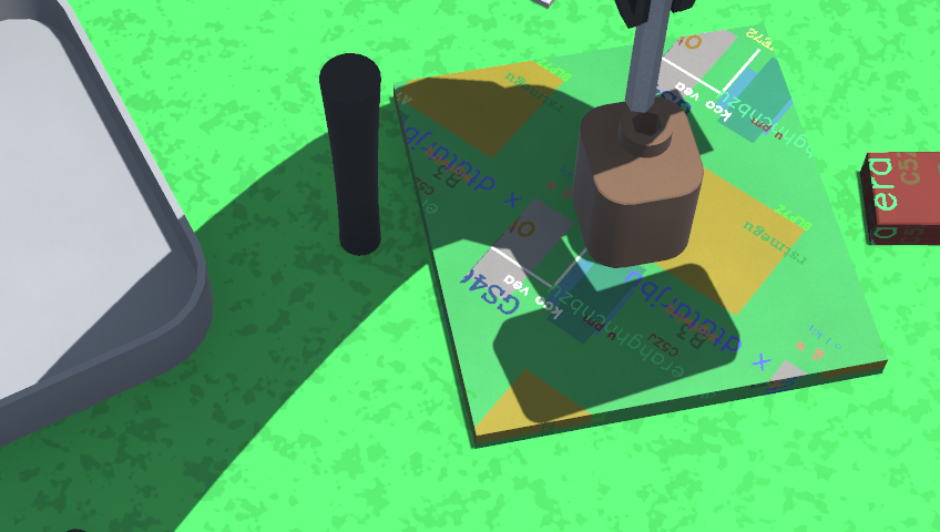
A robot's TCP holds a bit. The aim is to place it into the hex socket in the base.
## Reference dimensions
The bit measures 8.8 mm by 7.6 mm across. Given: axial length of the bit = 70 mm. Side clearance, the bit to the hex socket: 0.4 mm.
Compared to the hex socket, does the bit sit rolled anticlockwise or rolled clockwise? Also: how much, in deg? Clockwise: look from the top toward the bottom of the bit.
11° anticlockwise
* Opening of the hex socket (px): [647, 123]
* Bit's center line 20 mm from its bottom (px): [645, 62]
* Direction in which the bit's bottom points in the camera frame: [-0.02, 0.51, 0.86]
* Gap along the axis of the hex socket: 11.0 mm
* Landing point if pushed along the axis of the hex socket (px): [635, 123]
